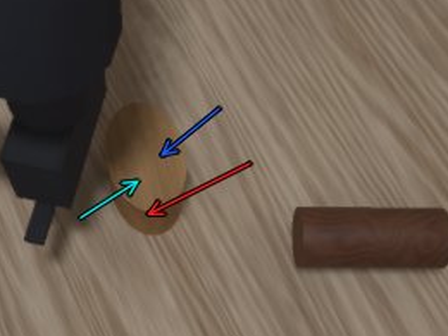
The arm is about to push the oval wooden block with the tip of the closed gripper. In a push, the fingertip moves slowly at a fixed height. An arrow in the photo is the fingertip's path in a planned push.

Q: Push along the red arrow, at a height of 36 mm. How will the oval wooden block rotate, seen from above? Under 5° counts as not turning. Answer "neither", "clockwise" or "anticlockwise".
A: clockwise
